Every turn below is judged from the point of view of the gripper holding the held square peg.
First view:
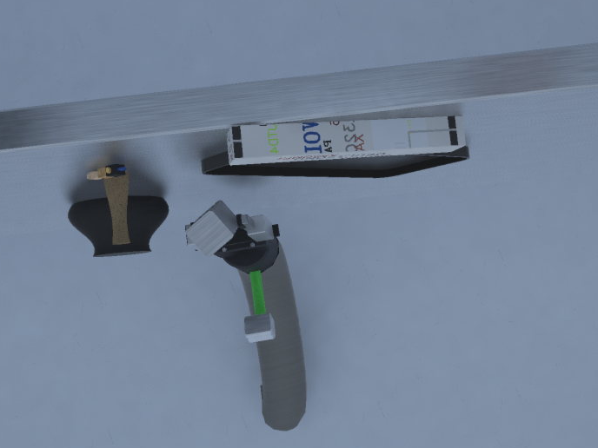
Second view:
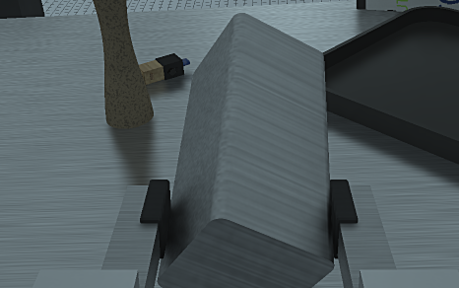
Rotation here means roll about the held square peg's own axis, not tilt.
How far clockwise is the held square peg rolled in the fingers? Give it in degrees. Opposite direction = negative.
30
